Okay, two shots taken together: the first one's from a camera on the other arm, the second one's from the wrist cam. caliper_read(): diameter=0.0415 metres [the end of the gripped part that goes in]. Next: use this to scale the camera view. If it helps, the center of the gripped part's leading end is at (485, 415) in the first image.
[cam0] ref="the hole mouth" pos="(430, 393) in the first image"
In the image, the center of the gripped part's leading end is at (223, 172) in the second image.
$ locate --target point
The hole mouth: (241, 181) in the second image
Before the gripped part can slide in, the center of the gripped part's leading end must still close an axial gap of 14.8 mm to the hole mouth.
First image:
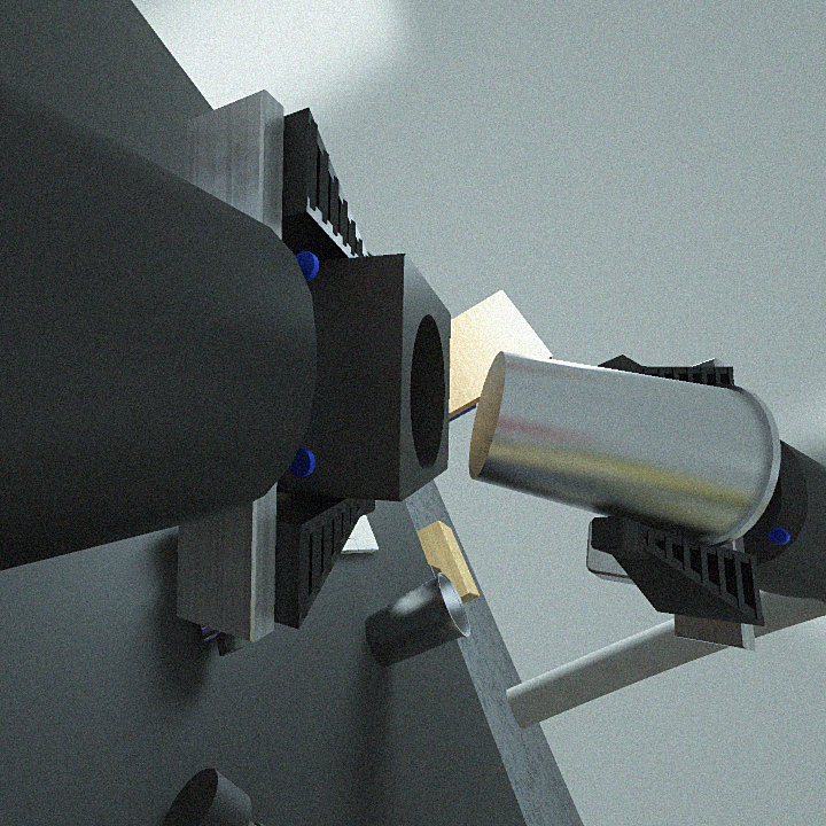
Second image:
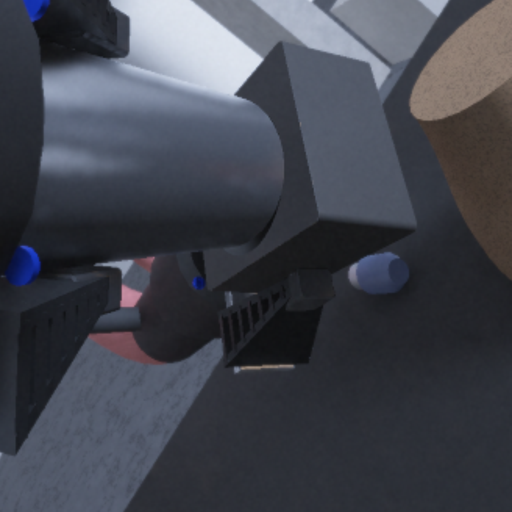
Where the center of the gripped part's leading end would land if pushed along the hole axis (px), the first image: (439, 414)

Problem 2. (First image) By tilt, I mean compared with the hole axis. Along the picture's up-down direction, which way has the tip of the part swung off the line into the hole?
Upward

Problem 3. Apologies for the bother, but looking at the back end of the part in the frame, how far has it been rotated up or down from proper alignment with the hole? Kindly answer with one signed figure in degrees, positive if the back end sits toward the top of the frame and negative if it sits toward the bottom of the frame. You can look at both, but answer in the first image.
-12°
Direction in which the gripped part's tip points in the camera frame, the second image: [0.75, 0.04, 0.66]

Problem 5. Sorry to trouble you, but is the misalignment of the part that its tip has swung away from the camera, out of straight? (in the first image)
No

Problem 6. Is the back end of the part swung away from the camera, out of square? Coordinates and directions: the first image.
Yes
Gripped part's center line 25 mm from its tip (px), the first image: (561, 432)

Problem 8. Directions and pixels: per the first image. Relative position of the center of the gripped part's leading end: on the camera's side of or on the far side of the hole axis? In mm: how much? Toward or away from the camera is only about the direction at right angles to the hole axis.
14.2 mm to the far side

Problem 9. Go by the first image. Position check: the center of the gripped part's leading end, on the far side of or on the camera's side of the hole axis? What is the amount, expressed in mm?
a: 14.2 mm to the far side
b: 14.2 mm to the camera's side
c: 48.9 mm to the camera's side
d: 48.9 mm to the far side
a
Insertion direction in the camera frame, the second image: [0.92, 0.11, 0.38]
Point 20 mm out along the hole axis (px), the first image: (499, 393)
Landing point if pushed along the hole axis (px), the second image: (269, 178)

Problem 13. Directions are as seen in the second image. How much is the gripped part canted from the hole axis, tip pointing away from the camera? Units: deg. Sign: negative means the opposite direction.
19

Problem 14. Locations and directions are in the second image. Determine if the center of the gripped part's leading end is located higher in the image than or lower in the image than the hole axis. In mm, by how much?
2.1 mm higher

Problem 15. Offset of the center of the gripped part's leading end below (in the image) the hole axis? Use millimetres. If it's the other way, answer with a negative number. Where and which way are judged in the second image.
-2.1
